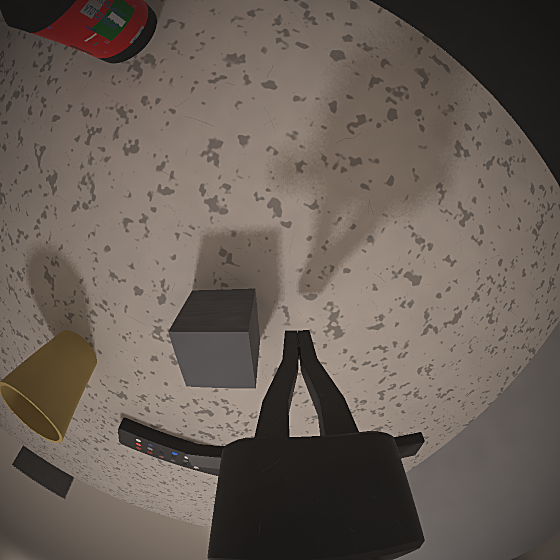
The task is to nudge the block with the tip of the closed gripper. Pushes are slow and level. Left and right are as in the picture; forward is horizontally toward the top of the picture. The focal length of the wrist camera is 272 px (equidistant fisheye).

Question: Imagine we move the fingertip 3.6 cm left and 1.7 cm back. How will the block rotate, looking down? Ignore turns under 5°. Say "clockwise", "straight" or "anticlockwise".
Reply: clockwise

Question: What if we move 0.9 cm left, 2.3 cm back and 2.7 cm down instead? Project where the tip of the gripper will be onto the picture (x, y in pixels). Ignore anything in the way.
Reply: (283, 339)

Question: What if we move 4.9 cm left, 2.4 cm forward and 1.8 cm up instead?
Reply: (214, 321)

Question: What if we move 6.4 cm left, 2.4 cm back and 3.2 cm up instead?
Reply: (198, 393)
